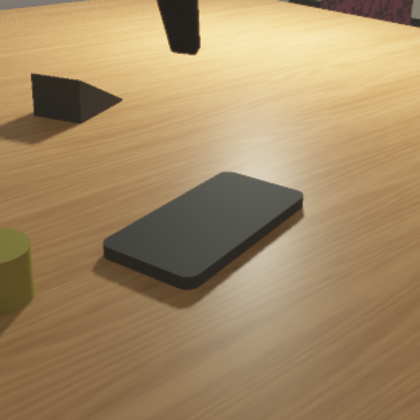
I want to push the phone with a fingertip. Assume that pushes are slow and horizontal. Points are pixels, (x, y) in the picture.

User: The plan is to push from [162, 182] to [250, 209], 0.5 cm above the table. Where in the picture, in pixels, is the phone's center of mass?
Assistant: [210, 222]

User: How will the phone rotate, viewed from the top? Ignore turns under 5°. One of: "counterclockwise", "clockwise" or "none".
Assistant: clockwise
